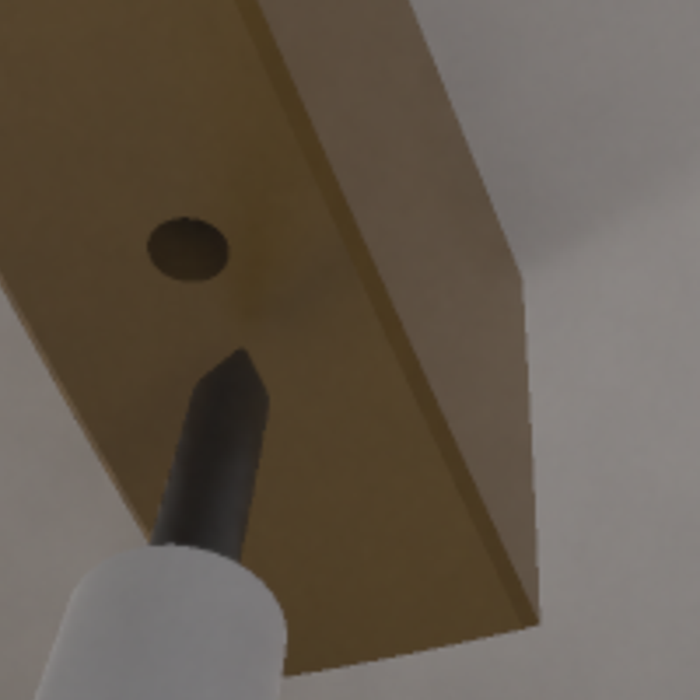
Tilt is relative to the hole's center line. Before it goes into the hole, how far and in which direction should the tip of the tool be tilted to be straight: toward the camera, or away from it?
14° toward the camera
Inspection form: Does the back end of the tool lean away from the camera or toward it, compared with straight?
The back end leans 14° toward the camera.
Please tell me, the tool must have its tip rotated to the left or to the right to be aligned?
To the left.
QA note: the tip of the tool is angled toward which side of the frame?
Right
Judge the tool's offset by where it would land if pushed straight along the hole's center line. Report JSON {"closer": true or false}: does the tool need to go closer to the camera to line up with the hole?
{"closer": true}
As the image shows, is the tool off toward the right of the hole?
Yes
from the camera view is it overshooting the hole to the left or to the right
to the right
